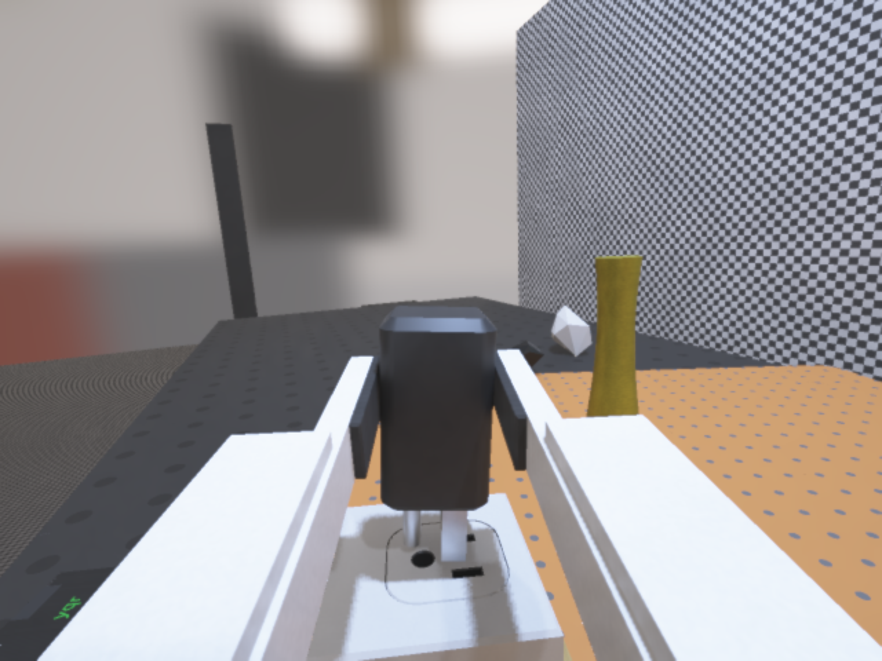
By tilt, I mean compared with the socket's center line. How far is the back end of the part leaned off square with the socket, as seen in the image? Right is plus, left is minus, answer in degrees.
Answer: 3.9°
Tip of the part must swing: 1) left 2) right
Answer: 2
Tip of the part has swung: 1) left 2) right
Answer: 1
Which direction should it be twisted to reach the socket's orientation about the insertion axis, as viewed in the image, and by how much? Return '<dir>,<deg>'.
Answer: counterclockwise,3.5
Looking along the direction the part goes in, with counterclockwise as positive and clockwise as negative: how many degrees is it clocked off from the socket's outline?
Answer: -3.5°
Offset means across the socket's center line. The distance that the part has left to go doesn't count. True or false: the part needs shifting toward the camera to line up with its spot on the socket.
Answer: True
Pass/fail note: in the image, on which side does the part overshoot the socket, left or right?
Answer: Left
